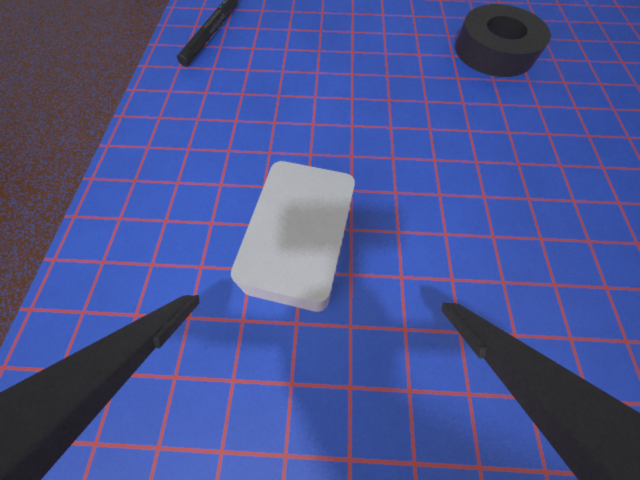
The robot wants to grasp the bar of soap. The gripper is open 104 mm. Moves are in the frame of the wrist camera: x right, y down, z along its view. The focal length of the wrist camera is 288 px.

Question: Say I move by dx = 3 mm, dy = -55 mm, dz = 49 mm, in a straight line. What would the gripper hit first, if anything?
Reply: Nothing

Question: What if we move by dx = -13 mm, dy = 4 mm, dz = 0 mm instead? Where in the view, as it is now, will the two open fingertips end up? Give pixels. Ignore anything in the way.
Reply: (169, 308) and (411, 315)

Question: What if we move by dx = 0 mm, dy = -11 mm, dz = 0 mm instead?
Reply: (199, 274) and (441, 281)
